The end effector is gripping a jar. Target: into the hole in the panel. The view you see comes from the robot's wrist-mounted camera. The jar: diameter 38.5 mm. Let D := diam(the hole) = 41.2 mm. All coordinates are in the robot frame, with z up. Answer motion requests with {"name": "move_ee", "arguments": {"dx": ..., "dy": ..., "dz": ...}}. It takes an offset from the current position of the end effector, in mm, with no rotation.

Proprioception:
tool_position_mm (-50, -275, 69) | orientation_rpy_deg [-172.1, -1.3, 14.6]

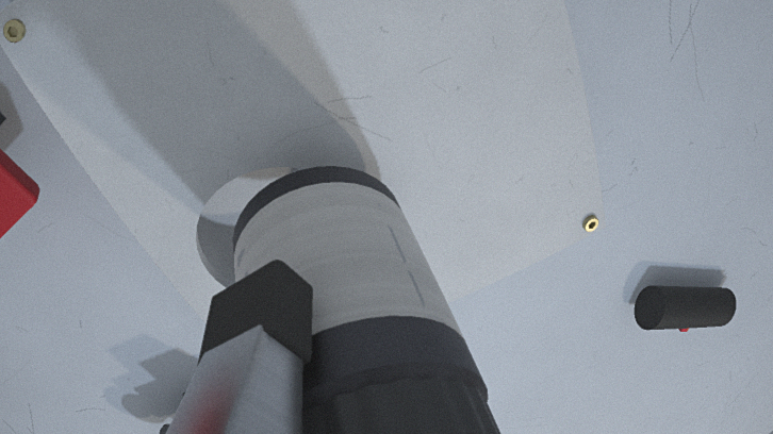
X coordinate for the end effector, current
-50 mm
